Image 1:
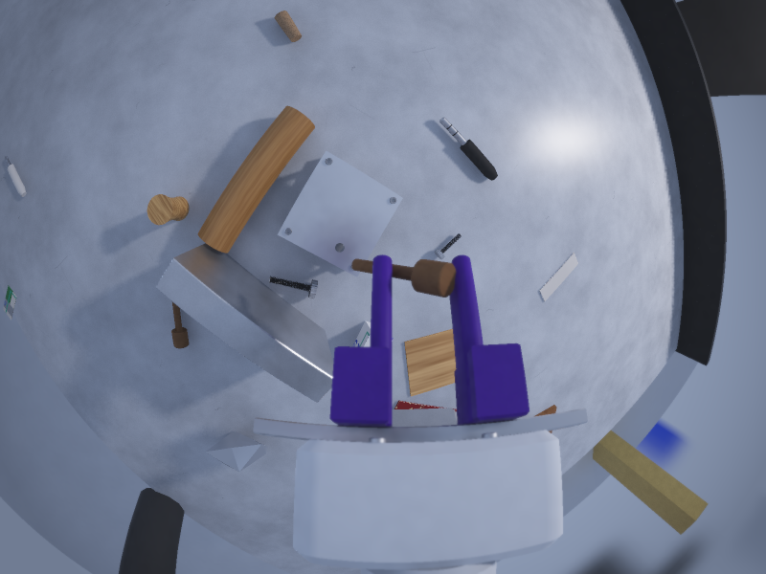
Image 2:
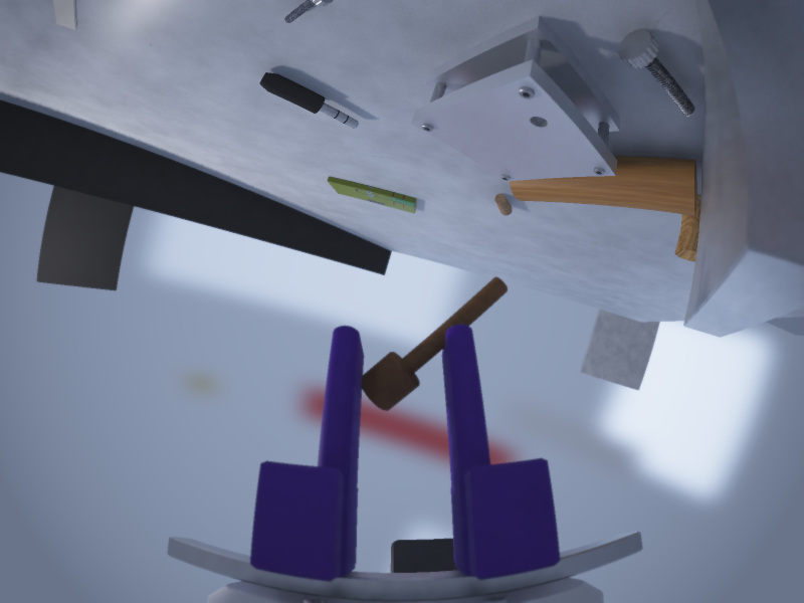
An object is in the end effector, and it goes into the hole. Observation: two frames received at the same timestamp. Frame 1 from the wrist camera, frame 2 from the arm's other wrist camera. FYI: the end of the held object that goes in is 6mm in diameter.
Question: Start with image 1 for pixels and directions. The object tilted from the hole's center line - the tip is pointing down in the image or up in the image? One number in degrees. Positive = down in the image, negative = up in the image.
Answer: 1
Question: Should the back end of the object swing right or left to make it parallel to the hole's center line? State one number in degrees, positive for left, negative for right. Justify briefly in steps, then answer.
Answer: Tip at [355, 264]
50 mm back along its center line: [441, 279]
If it were straight, that would be at [381, 291]
The difference has a component of 67.2 px right
At about 2.52 px/mm, that's 67.2 / 2.52 = 26.7 mm
Its back end leans asin(26.7 / 50) = 32° that way, so its tip points left
Answer: 32
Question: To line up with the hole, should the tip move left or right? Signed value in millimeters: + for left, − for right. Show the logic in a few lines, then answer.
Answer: Tip at [355, 264], hole at [339, 247]
Gap along the axis ≈ 59.0 mm
Pushed straight in, it lands at [339, 248]
Its miss has a component of 0.1 px left
Scale that way ≈ 1.45 px/mm
Offset = 0.1 / 1.45 = 0.1 mm
Answer: -0.1
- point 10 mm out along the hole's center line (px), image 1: [341, 249]
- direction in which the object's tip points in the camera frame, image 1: [-0.74, -0.15, 0.66]
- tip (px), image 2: [502, 283]
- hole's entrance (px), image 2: [538, 121]
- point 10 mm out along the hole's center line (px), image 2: [534, 145]
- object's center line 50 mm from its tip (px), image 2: [381, 388]
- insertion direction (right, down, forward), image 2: [0.28, -0.96, -0.04]
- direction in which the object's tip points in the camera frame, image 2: [0.75, -0.66, -0.04]
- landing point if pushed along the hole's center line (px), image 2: [539, 121]
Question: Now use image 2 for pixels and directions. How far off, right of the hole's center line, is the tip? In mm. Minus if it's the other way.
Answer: 0.3
